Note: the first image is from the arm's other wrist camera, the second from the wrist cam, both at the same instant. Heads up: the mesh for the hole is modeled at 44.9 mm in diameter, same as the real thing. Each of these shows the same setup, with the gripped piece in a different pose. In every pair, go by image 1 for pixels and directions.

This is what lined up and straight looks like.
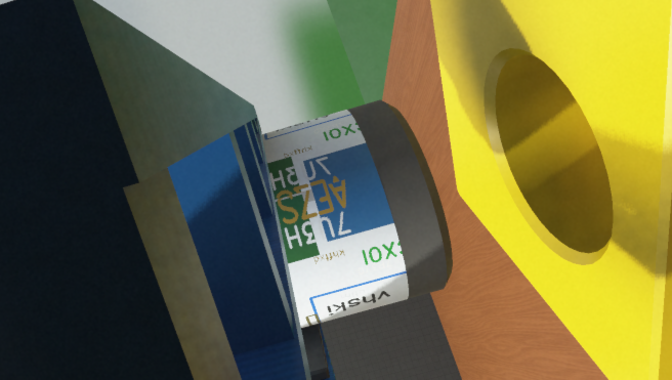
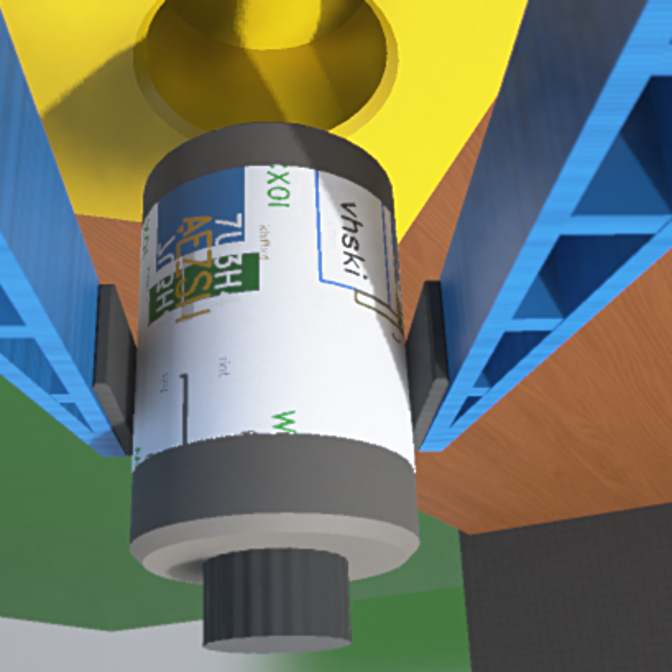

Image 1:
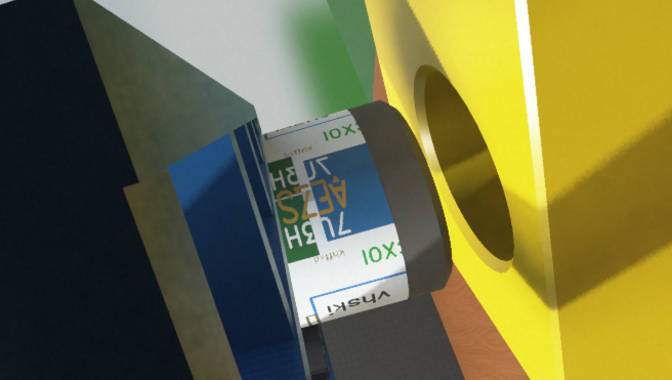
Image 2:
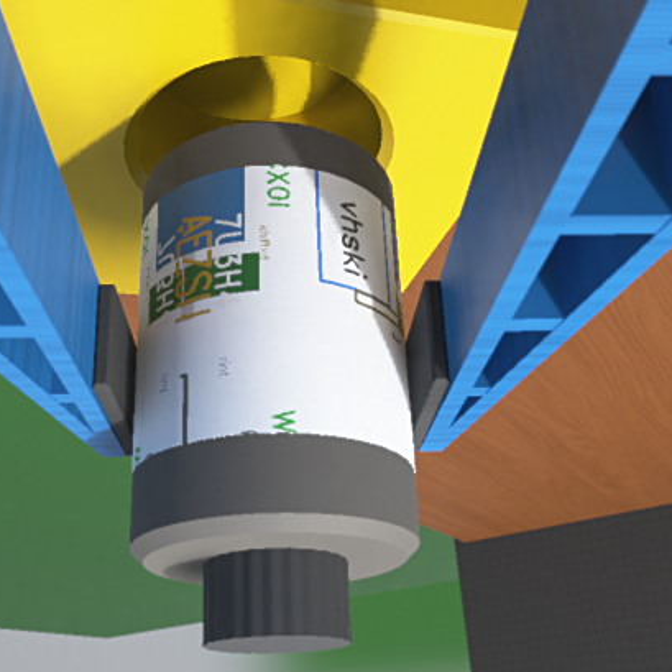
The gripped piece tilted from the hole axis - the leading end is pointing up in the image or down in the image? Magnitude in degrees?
2.0° down
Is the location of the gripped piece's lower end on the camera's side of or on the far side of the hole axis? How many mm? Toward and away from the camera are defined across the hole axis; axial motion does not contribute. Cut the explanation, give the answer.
2.2 mm to the camera's side
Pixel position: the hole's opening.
(456, 166)
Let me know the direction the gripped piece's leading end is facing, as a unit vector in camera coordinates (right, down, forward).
[0.96, -0.28, -0.06]

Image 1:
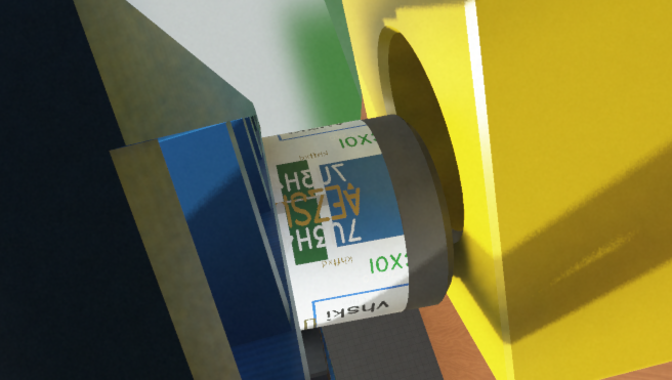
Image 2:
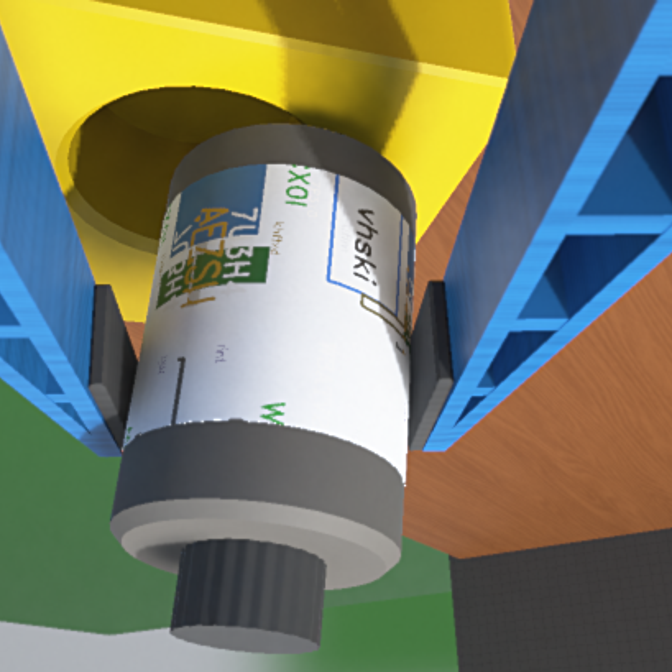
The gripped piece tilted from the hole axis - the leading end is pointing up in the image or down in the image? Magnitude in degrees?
5.5° down
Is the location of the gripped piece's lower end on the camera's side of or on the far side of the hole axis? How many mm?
6.7 mm to the far side
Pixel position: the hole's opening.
(414, 133)
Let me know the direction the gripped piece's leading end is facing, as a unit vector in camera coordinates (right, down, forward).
[0.98, -0.18, 0.01]

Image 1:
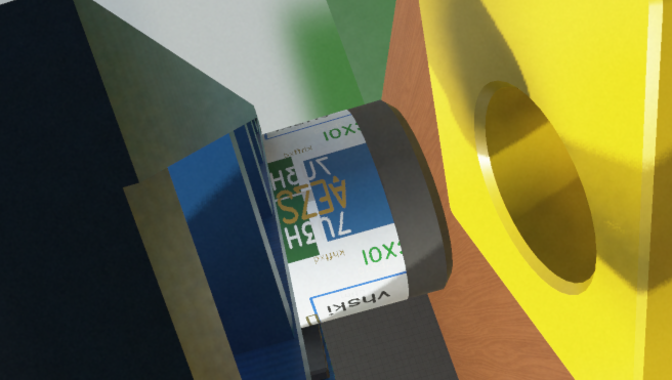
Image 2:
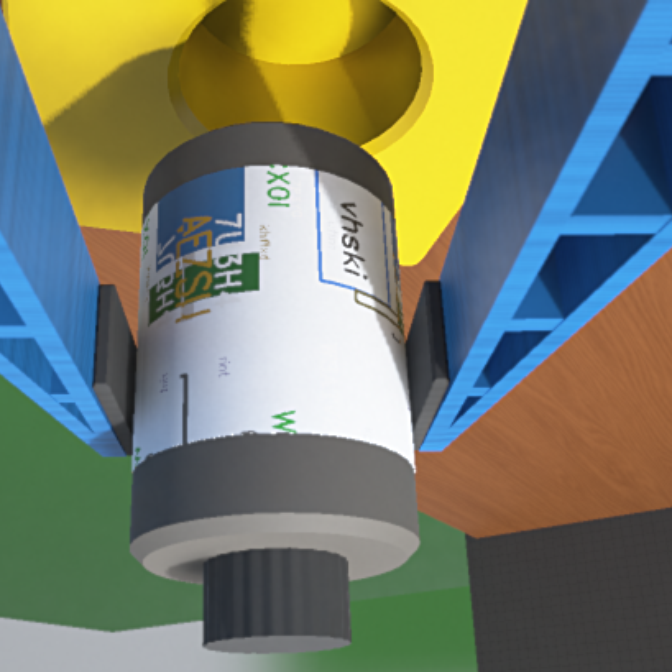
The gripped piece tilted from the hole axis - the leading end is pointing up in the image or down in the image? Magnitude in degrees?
0.0°
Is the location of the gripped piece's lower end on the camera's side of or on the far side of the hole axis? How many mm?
2.9 mm to the camera's side
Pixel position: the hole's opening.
(524, 185)
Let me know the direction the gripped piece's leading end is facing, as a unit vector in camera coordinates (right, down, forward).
[0.96, -0.28, -0.06]
